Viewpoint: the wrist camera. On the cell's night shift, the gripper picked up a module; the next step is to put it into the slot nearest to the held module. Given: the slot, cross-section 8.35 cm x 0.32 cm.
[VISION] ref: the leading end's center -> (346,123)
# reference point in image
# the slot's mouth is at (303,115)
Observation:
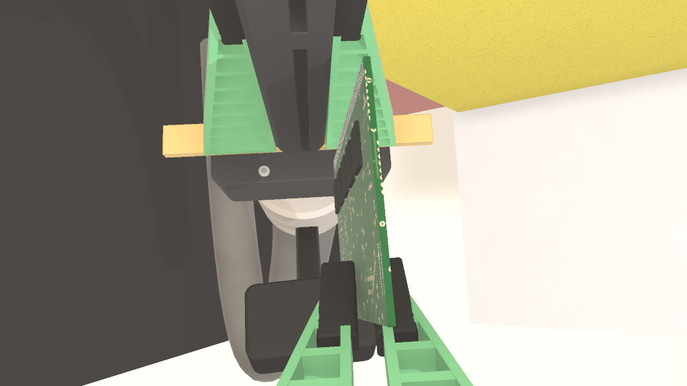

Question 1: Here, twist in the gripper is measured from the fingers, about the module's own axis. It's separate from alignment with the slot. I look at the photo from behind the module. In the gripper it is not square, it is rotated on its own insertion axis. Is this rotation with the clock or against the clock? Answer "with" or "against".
with
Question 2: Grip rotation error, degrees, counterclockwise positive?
-8°
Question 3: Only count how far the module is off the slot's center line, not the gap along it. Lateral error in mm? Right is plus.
12.9 mm
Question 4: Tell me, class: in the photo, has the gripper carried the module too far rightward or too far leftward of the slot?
It has carried it too far rightward.
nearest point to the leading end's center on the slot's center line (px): (304,125)
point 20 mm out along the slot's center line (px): (307,179)
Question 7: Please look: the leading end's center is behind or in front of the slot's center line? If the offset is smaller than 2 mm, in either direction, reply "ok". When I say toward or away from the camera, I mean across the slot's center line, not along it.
ok
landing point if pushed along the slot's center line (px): (346,112)
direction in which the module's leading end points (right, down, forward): [-0.07, -0.97, 0.21]
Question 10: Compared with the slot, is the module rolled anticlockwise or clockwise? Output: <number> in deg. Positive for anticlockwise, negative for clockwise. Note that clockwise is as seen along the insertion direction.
-2
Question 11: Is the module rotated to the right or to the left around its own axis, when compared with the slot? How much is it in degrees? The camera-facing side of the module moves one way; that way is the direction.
2° right
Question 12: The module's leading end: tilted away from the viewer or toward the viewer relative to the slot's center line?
away
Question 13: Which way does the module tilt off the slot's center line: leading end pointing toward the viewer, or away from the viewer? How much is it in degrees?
2° away
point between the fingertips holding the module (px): (362,270)
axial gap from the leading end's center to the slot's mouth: 3.3 mm
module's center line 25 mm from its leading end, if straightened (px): (352,203)
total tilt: 2°
